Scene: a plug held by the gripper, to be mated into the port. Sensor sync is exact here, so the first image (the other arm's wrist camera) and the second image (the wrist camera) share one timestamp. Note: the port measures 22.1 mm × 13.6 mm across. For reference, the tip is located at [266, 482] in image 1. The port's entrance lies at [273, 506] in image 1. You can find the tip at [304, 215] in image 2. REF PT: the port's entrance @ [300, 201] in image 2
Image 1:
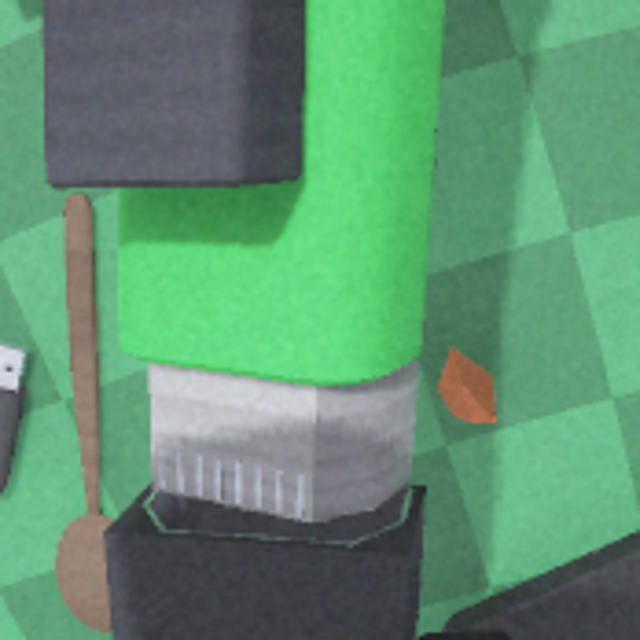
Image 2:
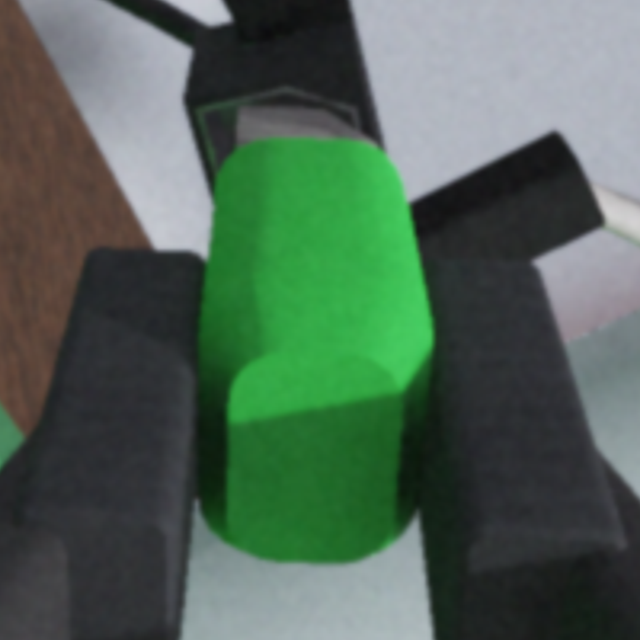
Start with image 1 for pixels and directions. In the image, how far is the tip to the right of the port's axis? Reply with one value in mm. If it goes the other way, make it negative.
-1
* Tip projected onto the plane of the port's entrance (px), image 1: [267, 507]
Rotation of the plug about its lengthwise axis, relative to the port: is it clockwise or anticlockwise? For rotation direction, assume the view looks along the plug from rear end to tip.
Clockwise
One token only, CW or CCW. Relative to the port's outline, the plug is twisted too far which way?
CW
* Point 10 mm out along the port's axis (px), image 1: [273, 395]
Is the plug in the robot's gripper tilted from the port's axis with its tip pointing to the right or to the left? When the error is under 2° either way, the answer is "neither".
neither
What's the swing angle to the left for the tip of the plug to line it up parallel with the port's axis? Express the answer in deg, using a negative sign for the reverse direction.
-1
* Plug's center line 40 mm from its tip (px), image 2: [311, 415]
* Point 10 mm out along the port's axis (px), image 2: [300, 243]
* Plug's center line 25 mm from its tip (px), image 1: [274, 189]
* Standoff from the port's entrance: 2 mm
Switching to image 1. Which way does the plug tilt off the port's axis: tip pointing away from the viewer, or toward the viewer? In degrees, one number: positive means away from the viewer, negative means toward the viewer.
1
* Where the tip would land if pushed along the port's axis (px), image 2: [304, 206]
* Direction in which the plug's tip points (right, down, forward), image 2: [0.02, -0.42, 0.91]
